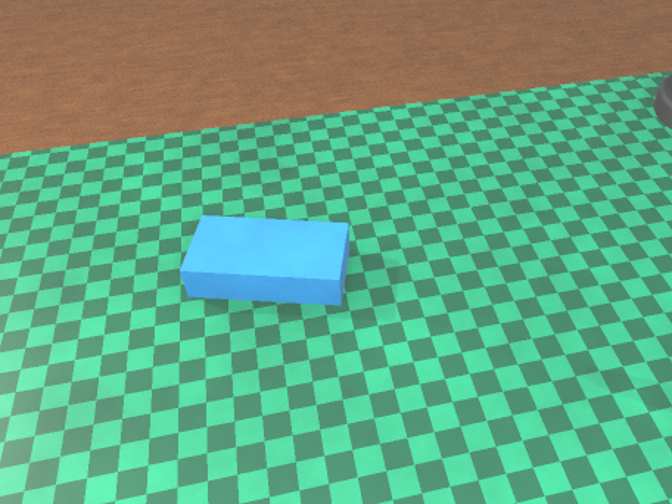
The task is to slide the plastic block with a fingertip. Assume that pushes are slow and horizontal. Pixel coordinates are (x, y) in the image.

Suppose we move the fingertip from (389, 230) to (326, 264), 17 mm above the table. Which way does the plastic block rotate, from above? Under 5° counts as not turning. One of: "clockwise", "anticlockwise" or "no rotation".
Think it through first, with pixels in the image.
In the image, it goes mostly left.
The center of mass is at (269, 259). Projected to the push's height, it's at (268, 254).
The push's line passes below the center of mass.
Pushing left, below the center of mass, turns it clockwise.
Answer: clockwise
